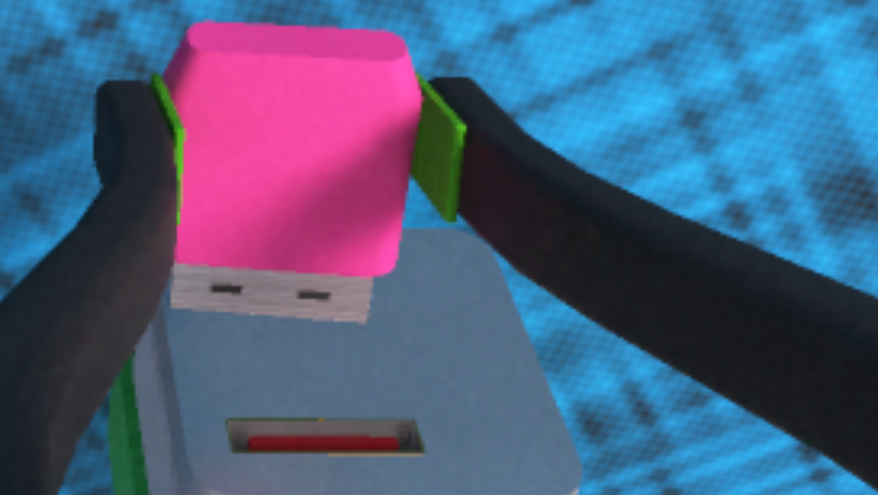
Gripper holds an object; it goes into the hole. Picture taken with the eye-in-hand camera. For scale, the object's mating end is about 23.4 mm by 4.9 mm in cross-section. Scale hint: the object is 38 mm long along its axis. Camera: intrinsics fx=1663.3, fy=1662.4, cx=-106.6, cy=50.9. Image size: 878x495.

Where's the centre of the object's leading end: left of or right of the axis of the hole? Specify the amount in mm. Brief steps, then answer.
Tip at (266, 303), hole at (324, 436)
Gap along the axis ≈ 20.2 mm
Pushed straight in, it lands at (249, 418)
Its miss has a component of 77.0 px left
Scale that way ≈ 8.08 px/mm
Offset = 77.0 / 8.08 = 9.5 mm
Final answer: Left, 9.5 mm
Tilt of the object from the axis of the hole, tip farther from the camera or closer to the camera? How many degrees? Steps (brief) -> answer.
Tip at (266, 303)
30 mm back along its center line: (289, 98)
If it were straight, that would be at (296, 106)
The difference has a component of 7.2 px farther from the camera
At about 5.18 px/mm, that's 7.2 / 5.18 = 1.4 mm
Its tail end leans asin(1.4 / 30) = 3° that way, so its tip points closer to the camera
Final answer: Closer, 3°
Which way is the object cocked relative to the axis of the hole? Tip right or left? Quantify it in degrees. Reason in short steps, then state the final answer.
Tip at (266, 303)
30 mm back along its center line: (289, 98)
If it were straight, that would be at (296, 106)
The difference has a component of 8.2 px left
At about 9.15 px/mm, that's 8.2 / 9.15 = 0.9 mm
Its tail end leans asin(0.9 / 30) = 2° that way, so its tip points right
Final answer: Right, 2°
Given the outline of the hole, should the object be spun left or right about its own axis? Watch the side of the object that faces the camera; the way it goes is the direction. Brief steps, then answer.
Across its tip, its midline runs from (169, 296) to (365, 311)
Matched to the hole, that would run from (170, 304) to (363, 302)
So it's rolled about 8° left
Final answer: Right
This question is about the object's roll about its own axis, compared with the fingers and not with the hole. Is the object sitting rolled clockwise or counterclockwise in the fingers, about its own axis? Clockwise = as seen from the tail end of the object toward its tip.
Clockwise
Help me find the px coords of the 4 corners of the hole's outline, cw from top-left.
(227, 420), (413, 421), (422, 452), (233, 451)
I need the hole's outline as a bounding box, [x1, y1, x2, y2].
[227, 420, 422, 452]
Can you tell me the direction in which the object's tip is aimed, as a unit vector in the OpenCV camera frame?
[0.03, 0.85, 0.52]
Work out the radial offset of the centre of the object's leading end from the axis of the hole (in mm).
9.5 mm
